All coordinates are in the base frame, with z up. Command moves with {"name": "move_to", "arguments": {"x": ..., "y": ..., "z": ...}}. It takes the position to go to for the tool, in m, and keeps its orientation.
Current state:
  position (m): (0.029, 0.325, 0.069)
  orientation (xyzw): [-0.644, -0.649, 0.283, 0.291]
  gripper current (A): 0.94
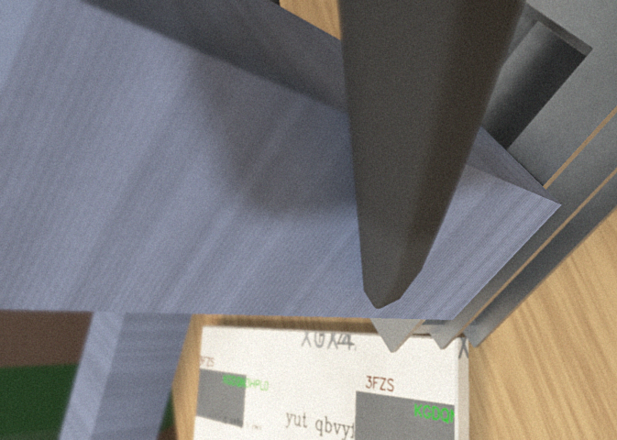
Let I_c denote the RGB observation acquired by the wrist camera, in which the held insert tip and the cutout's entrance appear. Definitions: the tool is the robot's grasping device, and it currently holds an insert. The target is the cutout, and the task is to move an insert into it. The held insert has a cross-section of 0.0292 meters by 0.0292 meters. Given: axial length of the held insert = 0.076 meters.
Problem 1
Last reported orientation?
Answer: [-0.644, -0.649, 0.283, 0.291]

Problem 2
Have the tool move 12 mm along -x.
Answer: {"name": "move_to", "arguments": {"x": 0.017, "y": 0.325, "z": 0.069}}
